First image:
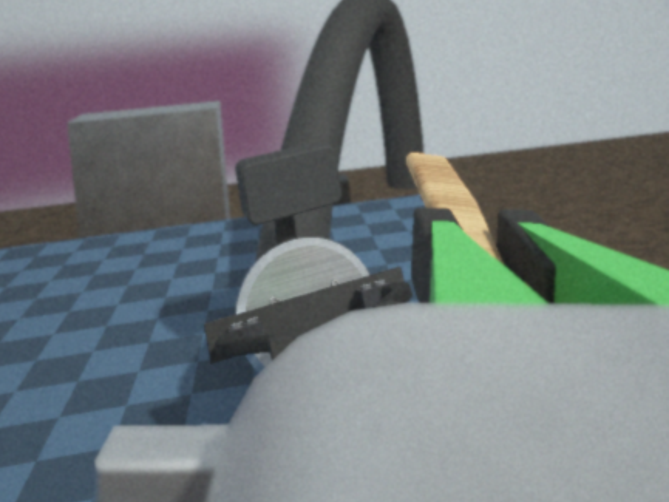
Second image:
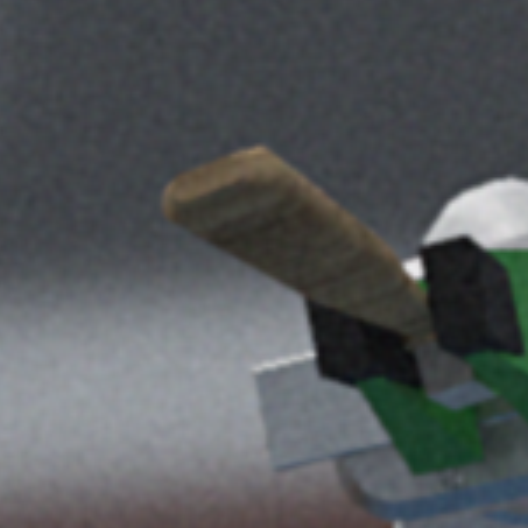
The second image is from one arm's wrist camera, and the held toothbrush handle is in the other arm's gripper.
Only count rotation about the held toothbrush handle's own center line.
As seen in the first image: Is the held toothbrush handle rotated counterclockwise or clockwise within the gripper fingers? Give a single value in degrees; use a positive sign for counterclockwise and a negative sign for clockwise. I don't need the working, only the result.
-6

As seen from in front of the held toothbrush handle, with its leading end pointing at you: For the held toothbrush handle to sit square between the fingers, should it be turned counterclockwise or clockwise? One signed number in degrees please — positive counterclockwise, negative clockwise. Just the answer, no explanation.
-6
